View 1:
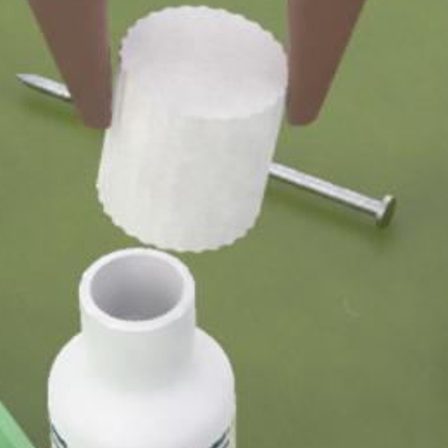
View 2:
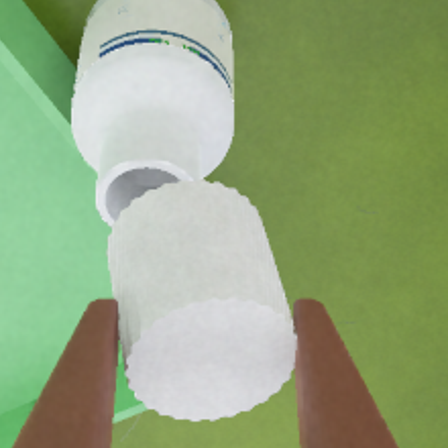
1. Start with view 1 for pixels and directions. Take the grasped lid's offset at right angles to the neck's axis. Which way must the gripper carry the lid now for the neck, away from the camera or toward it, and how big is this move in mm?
Toward the camera, 3.8 mm.

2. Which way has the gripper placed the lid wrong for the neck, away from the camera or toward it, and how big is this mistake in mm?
Away from the camera, 3.8 mm.

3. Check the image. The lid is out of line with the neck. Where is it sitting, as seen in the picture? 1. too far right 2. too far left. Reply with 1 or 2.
1

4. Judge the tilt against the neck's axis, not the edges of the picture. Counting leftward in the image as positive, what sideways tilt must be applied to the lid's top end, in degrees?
9°

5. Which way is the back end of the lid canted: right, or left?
It's canted right.
